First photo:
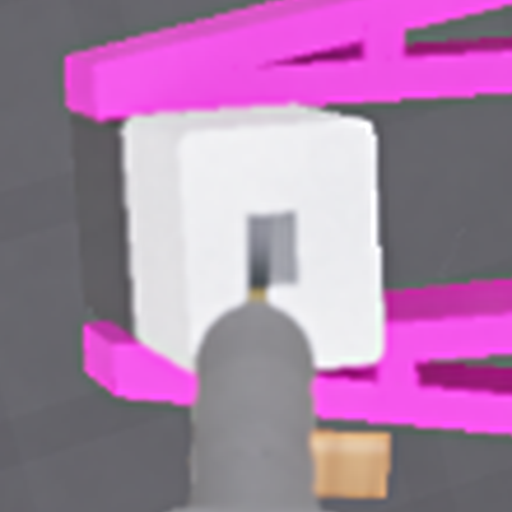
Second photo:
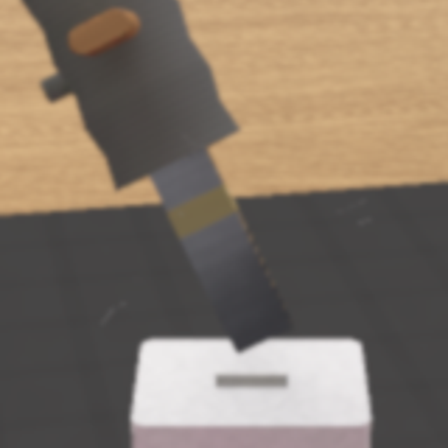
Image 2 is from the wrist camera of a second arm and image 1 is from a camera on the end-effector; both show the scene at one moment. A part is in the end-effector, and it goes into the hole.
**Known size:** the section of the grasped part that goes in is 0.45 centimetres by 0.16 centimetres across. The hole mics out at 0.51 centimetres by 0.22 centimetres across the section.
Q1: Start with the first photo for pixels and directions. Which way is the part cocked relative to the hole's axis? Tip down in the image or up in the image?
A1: Up

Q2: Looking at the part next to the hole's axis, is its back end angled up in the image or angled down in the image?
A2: Down

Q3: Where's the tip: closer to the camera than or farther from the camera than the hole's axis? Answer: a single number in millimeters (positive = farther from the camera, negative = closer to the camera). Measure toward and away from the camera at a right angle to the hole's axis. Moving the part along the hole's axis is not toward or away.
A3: -2.6

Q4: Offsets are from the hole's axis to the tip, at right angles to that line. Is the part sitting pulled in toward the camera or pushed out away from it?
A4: Pulled in toward the camera, 2.6 mm.

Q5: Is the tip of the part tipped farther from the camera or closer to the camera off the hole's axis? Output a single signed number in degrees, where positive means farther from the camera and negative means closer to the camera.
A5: 5
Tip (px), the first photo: (257, 239)
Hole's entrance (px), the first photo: (283, 249)
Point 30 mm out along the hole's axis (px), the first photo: (438, 309)
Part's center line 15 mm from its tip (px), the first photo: (255, 374)
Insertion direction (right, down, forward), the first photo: [-0.31, -0.24, 0.92]
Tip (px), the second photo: (265, 340)
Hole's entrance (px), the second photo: (251, 380)
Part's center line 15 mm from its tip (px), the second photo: (173, 150)
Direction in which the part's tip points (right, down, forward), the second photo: [0.44, 0.89, 0.14]
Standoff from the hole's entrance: 2.1 mm
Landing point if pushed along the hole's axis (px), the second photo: (265, 365)
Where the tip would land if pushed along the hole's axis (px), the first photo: (248, 236)
